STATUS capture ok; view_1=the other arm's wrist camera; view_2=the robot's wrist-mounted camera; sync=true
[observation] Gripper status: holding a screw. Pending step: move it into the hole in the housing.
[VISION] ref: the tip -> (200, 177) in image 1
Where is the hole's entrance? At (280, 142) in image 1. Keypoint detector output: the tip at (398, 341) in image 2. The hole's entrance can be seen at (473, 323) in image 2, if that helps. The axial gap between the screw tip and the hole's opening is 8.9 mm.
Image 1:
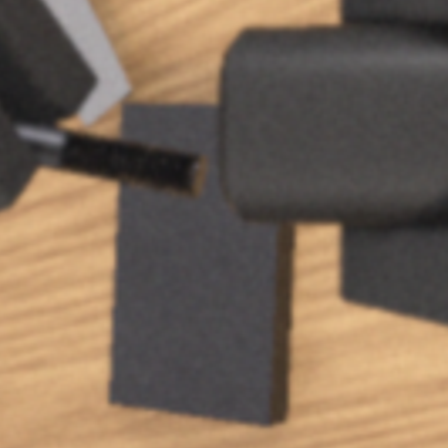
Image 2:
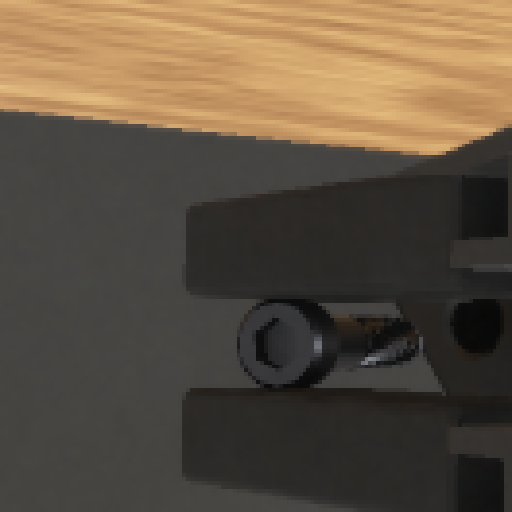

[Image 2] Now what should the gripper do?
Tilt the screw's back end 14° away from the camera, pivoting on its tip. Move the screw 2.1 mm up in the image and 3.1 mm toward the camera. Then guide it straight in.
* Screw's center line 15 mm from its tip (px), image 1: (63, 149)
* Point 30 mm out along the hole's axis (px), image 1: (17, 142)
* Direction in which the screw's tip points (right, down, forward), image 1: [0.98, 0.19, -0.07]
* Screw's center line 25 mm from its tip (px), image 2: (295, 343)
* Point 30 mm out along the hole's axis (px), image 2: (289, 316)
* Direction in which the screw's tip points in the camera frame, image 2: [0.41, 0.01, 0.91]
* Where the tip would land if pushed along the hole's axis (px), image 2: (447, 342)
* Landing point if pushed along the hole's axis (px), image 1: (281, 177)

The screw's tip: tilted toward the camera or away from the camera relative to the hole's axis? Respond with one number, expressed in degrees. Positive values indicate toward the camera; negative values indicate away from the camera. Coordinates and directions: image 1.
-9

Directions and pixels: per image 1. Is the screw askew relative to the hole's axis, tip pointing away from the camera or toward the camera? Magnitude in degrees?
Away, 9°
